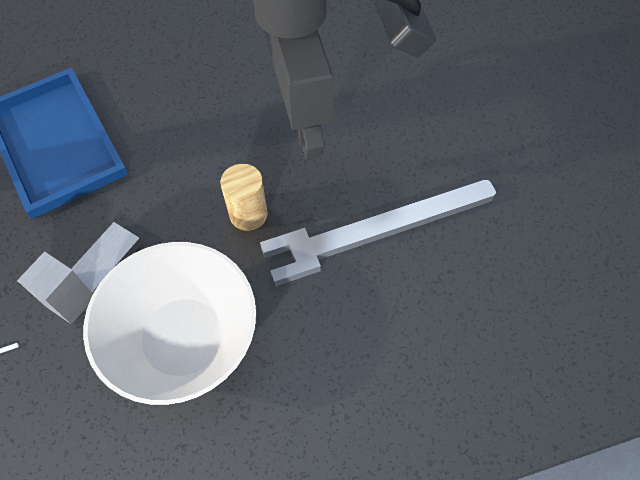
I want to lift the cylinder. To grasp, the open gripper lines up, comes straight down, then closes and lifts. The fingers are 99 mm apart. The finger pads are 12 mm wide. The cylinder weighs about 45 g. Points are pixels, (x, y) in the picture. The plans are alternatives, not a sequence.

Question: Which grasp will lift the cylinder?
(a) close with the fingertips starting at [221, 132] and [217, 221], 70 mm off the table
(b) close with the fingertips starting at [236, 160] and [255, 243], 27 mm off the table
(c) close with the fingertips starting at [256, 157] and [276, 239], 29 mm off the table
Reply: (b)

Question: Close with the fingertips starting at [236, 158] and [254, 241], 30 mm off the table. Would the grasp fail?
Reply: No

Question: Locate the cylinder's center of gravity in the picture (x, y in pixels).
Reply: [245, 198]

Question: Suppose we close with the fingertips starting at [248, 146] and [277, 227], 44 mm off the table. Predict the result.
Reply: It slips out as the fingers close.

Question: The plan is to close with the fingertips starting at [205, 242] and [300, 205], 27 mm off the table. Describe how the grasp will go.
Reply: A finger hits the bowl on the way in.

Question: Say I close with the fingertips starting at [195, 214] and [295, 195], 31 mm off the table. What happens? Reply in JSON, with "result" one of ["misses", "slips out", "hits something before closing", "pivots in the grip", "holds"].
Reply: {"result": "holds"}

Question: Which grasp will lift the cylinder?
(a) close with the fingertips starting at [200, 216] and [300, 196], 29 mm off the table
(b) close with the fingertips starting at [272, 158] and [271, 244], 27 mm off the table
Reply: (a)

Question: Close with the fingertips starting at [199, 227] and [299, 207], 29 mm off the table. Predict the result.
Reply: It slips out as the fingers close.
